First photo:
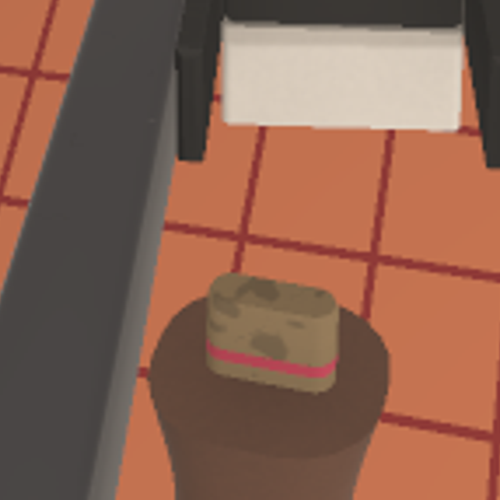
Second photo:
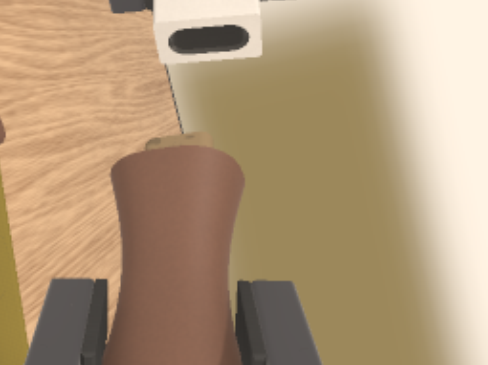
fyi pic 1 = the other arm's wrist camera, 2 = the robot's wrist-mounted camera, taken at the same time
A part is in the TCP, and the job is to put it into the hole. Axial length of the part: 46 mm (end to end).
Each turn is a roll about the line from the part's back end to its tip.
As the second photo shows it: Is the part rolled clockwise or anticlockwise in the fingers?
anticlockwise
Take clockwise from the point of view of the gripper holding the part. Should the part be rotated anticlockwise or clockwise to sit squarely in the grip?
clockwise
